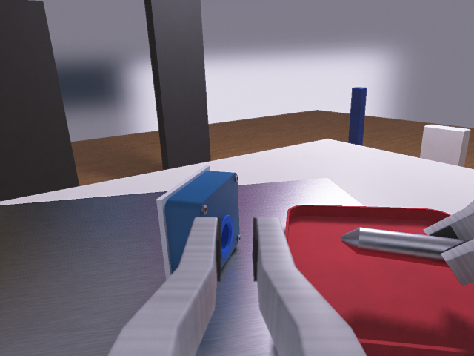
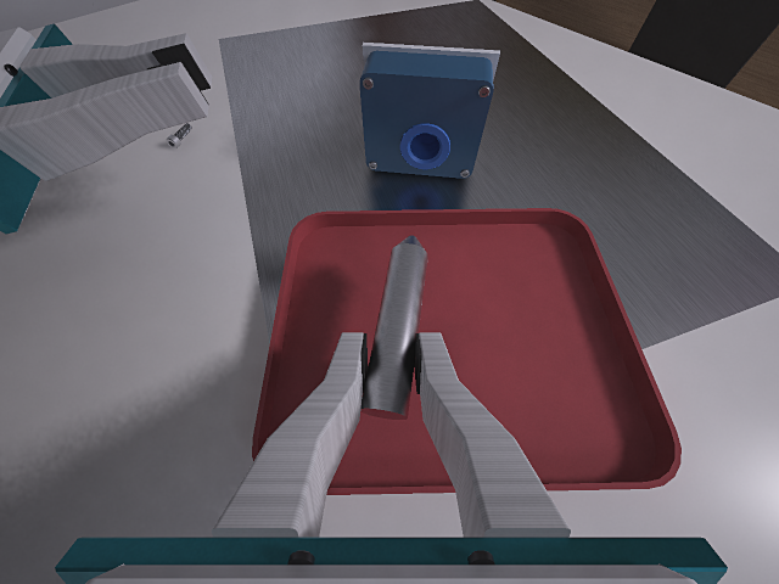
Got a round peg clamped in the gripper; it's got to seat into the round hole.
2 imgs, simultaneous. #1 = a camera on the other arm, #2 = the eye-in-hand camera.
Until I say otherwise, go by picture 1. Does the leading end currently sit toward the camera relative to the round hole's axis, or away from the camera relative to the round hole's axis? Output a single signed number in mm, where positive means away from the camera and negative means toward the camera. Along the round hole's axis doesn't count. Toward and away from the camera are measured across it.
-5.3
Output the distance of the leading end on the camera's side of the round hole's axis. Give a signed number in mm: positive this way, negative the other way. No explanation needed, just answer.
+5.3
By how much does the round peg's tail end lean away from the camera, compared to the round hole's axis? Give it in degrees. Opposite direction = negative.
-1
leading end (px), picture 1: (341, 238)
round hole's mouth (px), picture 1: (226, 236)
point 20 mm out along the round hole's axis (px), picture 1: (250, 239)
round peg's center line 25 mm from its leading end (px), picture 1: (379, 243)
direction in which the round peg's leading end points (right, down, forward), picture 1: [-0.94, -0.08, 0.33]
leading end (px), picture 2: (412, 238)
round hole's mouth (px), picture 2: (424, 148)
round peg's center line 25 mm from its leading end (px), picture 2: (405, 277)
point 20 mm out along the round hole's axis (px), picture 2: (422, 167)
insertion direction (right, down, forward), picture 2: [0.13, -0.86, 0.49]
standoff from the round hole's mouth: 89.9 mm
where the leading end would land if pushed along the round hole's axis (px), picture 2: (425, 134)
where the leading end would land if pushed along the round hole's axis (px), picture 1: (226, 224)
